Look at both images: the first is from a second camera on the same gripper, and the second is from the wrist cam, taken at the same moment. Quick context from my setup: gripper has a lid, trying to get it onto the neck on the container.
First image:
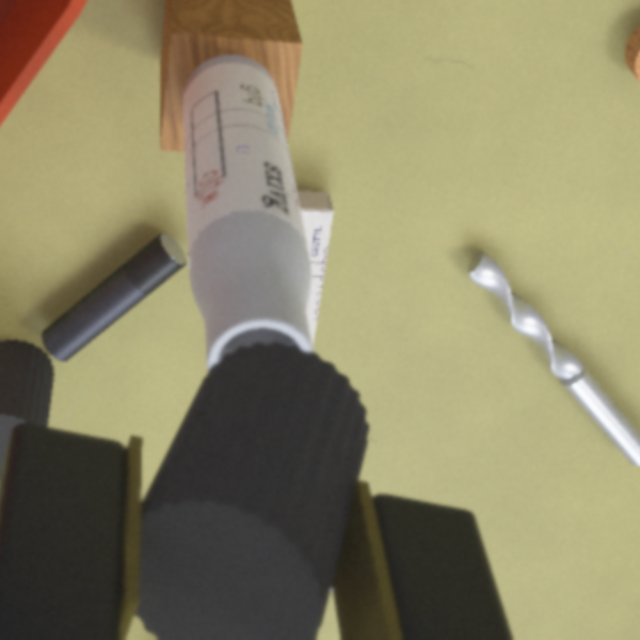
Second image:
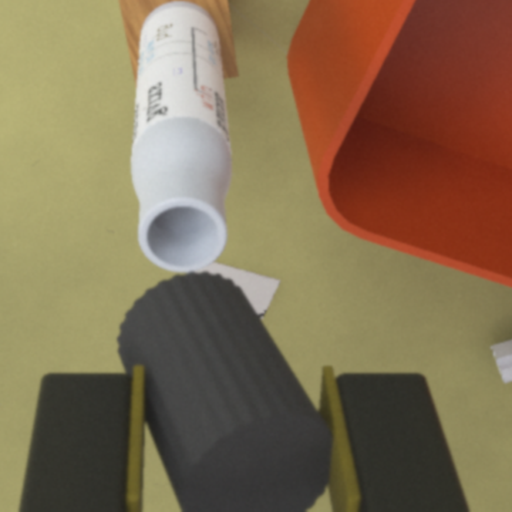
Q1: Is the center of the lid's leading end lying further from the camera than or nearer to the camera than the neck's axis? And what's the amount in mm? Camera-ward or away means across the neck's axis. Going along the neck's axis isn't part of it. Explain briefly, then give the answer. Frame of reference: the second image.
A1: The second image: leading end at (184, 329), neck at (182, 236)
The first image: leading end at (281, 418), neck at (260, 363)
Let g be the gap along the axis, d the offset away from the second image's camera, and s the offset to the right in the second image
s ≈ 0.0 mm
In the second image it looks 14.3 mm out along the axis: 0.57 g + 0.82 d = 14.3
In the first image it looks 6.9 mm out along the axis: 0.61 g - 0.74 d - 0.28 s = 6.9
Solving: g = 17.6 mm, d = 5.2 mm
Answer: further, 5.2 mm

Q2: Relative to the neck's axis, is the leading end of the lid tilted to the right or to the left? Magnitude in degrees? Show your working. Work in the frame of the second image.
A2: Leading end at (184, 329)
30 mm back along its center line: (258, 474)
If it were straight, that would be at (187, 483)
The difference has a component of 71.9 px to the right
At about 7.74 px/mm, that's 71.9 / 7.74 = 9.3 mm
Its rear end leans asin(9.3 / 30) = 18° that way, so its leading end points to the left
Answer: left, 18°
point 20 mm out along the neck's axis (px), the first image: (272, 463)
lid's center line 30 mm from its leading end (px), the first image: (220, 583)
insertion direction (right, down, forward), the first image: [0.00, -0.44, 0.90]
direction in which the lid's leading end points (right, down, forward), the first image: [0.30, -0.34, 0.89]
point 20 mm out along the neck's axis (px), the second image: (184, 312)
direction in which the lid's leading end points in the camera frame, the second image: [-0.31, -0.42, 0.85]
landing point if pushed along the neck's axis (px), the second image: (183, 262)
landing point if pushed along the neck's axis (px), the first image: (270, 333)

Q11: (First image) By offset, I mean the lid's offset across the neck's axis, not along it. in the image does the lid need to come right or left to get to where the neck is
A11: left
